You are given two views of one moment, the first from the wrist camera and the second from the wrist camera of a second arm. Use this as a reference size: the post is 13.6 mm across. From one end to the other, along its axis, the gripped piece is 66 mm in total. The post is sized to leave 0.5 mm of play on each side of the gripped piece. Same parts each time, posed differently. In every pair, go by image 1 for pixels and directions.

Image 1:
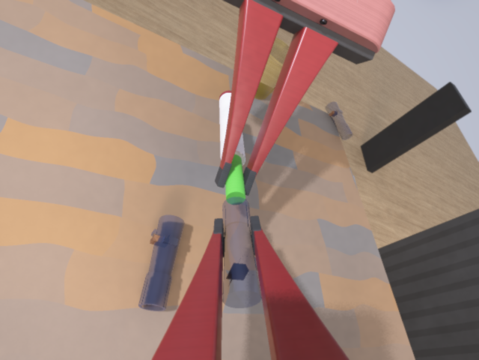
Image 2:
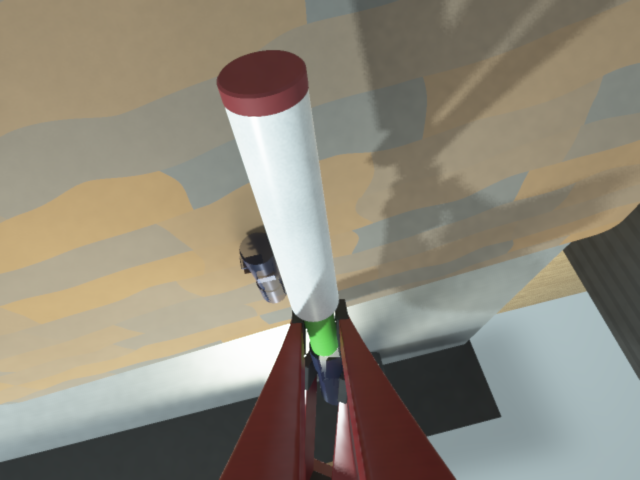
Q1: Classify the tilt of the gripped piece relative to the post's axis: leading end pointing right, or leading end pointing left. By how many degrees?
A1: 0 degrees
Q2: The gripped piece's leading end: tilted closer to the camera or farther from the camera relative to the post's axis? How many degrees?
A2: 0 degrees
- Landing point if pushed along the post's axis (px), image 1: [235, 200]

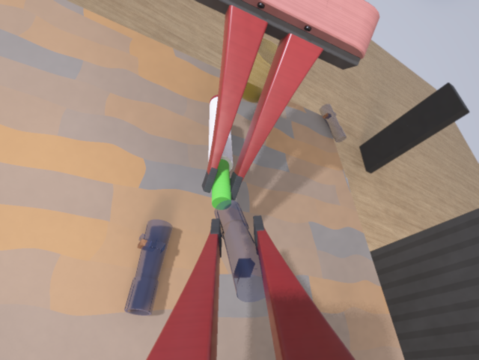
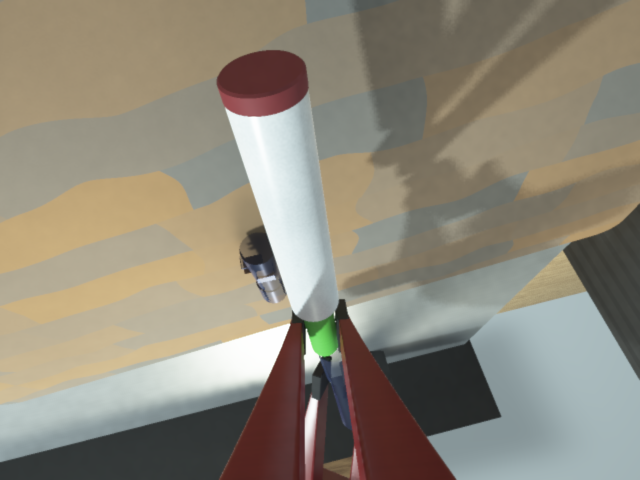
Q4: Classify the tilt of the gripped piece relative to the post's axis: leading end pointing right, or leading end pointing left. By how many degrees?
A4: Left, 11 degrees
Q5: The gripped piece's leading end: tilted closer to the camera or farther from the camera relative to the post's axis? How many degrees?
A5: Farther, 10 degrees
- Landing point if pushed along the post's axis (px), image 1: [227, 205]

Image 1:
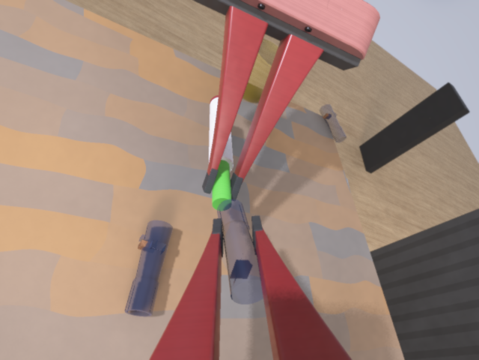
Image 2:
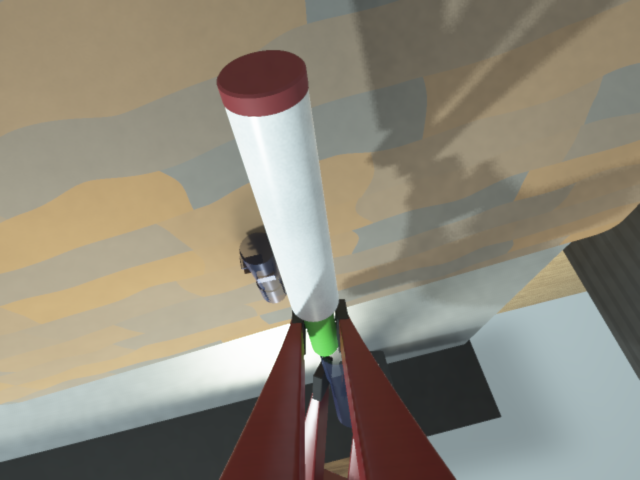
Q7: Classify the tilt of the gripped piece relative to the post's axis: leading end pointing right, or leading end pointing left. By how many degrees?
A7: Left, 7 degrees
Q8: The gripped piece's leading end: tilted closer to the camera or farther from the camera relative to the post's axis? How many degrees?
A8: Farther, 8 degrees
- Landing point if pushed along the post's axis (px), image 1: [229, 204]

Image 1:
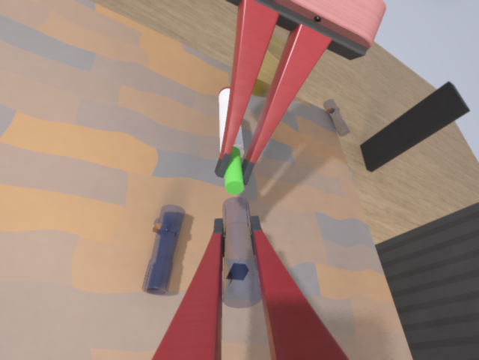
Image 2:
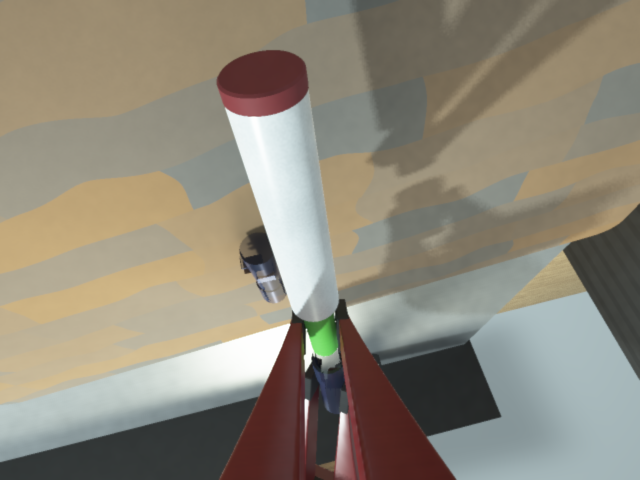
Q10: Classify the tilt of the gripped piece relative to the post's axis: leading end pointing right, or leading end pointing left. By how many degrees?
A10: 0 degrees
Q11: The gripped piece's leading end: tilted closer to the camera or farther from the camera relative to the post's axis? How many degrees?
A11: 0 degrees
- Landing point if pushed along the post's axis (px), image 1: [234, 187]

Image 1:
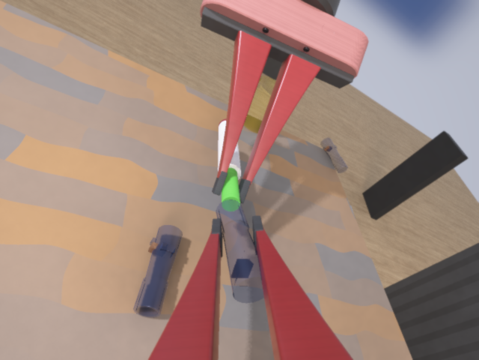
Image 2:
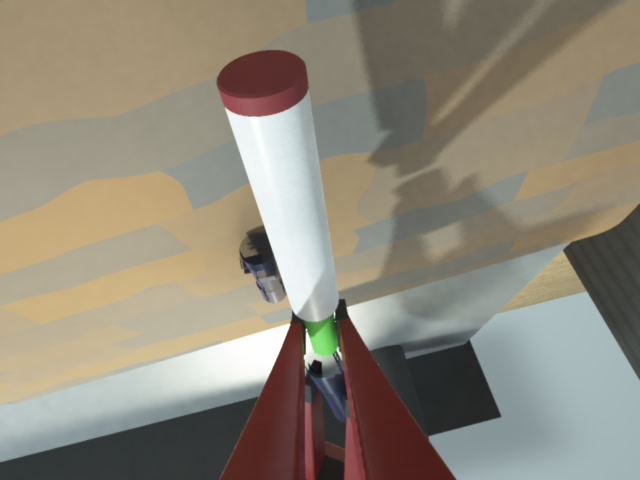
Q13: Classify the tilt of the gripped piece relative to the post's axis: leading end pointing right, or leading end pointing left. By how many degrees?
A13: Left, 9 degrees
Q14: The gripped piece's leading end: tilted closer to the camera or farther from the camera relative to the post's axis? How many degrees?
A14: 0 degrees
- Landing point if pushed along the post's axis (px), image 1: [228, 199]
